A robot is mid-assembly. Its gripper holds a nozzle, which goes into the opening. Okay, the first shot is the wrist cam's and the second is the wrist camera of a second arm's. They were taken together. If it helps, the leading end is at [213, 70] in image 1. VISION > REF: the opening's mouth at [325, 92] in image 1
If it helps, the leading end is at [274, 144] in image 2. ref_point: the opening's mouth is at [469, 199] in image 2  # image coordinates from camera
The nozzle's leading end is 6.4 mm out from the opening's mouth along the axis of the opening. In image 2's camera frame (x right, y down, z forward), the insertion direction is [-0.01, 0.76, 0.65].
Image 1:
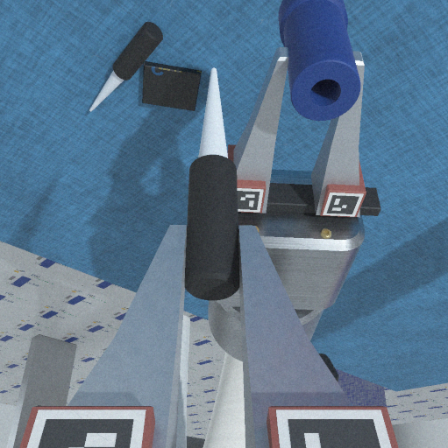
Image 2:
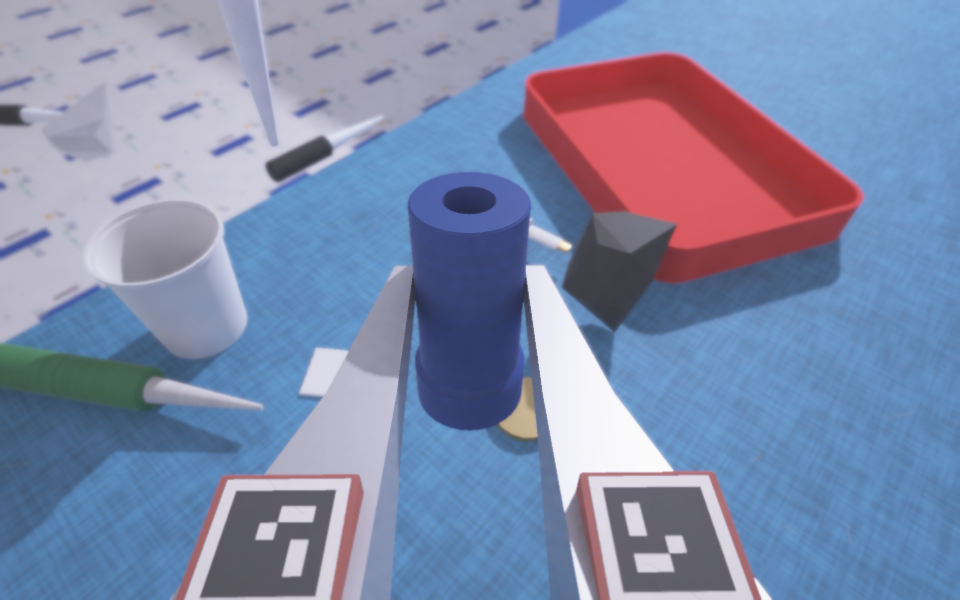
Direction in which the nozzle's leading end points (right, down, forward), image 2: [-0.04, 0.70, 0.72]
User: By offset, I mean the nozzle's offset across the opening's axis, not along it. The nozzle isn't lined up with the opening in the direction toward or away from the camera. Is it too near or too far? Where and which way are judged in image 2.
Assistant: Too far
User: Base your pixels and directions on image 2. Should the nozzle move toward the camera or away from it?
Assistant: toward
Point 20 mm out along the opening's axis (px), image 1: [332, 130]
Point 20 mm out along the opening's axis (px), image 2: [469, 93]
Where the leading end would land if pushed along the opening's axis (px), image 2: [281, 174]
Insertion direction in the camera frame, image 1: [0.02, -0.80, 0.60]
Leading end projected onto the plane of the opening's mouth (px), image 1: [214, 59]
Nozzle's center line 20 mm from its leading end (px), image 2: [247, 37]
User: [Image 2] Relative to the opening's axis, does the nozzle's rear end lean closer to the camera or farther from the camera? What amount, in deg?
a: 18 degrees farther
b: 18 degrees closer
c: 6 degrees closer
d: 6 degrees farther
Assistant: c
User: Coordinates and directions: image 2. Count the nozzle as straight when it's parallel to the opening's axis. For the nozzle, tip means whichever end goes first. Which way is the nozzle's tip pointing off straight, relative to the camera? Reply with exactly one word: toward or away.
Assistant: away
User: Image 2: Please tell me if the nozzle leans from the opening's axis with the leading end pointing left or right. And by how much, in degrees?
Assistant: Left, 1 degree
